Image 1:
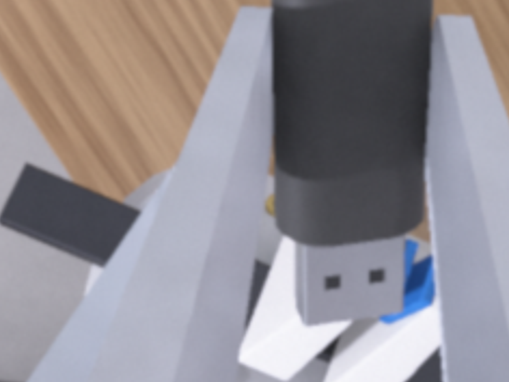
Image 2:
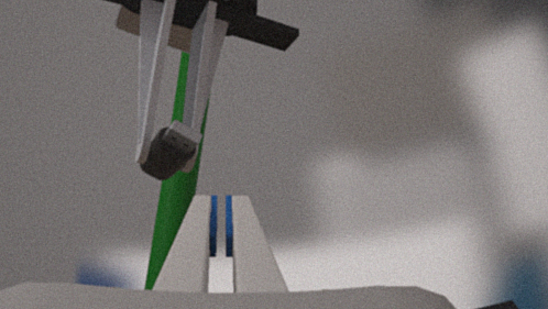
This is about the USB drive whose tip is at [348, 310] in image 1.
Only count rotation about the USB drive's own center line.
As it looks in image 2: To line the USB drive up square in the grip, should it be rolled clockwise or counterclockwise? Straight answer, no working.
Counterclockwise
